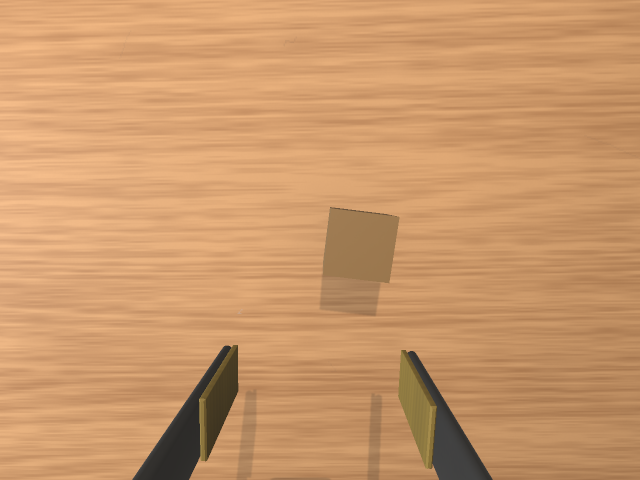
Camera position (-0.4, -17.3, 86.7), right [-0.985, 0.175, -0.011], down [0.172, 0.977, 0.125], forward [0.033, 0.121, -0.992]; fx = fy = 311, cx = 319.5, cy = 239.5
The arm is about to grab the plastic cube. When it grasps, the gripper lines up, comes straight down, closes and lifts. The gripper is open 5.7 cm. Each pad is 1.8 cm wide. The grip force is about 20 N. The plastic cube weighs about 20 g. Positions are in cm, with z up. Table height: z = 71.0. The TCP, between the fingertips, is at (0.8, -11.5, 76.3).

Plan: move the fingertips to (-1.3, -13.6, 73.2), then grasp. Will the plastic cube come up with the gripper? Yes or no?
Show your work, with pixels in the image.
Open fingertips: (294, 278) and (422, 282)
Their height above the table: 2.2 cm
Way in: clear.
The fingers overlap it by 0.7 cm from their tips.
Width at the pads: 2.8 cm
Once gripped, the pads press on it head-on.
Weight: about 20 g
Center of mass: (357, 241), 1.2 cm horizontally from the middle of where it's gripped
The pads can hold that.
Answer: Yes

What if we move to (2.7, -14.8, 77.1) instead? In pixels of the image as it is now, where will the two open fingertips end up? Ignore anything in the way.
(152, 292) and (331, 298)
